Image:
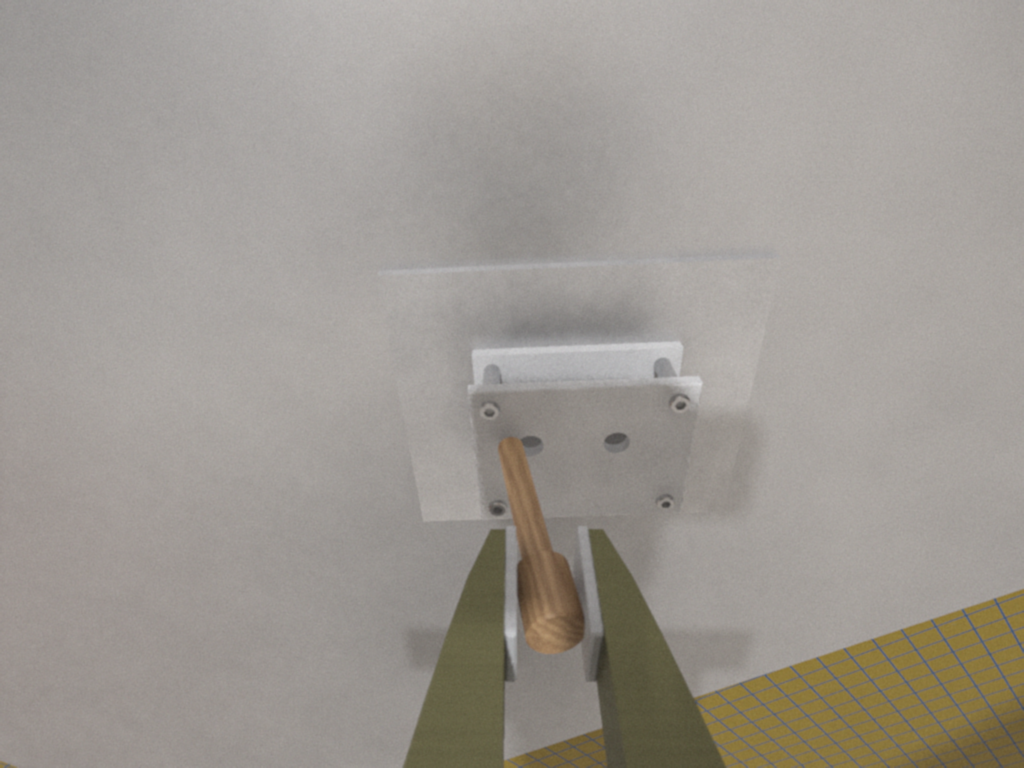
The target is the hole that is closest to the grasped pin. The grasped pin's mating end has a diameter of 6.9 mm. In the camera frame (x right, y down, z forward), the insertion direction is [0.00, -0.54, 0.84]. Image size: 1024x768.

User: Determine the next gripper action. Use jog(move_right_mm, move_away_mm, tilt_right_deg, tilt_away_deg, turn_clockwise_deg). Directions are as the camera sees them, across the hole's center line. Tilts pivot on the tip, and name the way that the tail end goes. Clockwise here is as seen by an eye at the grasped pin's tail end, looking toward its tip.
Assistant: jog(5.7, 2.8, -9, 3, 0)
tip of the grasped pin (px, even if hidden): (510, 446)
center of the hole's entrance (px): (530, 446)
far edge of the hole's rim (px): (530, 456)
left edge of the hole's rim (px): (517, 446)
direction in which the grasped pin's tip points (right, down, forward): [-0.15, -0.49, 0.86]
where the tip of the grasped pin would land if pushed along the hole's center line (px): (510, 438)
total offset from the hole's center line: 6 mm
